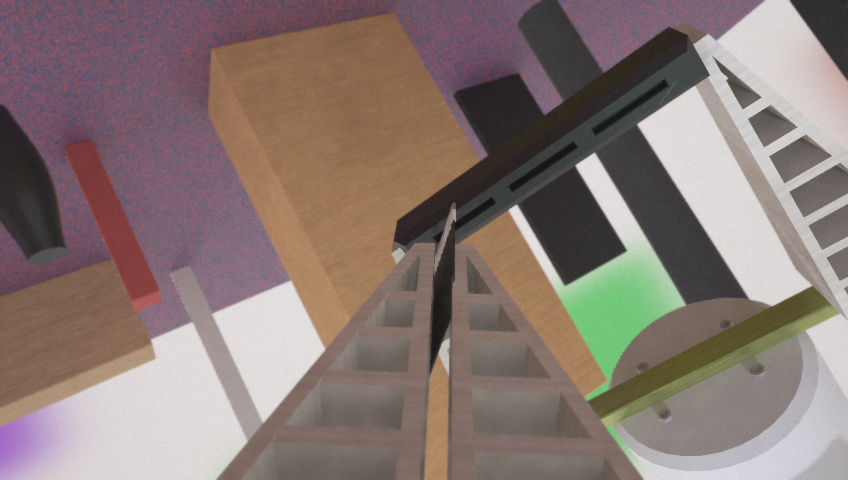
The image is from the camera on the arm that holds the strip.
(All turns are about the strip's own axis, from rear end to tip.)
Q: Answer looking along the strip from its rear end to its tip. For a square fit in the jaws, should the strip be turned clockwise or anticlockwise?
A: Anticlockwise
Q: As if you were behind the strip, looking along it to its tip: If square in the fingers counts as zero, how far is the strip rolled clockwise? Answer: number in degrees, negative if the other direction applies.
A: 14
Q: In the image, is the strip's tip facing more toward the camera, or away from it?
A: Away
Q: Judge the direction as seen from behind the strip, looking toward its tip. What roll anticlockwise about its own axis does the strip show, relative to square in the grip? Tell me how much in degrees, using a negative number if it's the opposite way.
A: -14
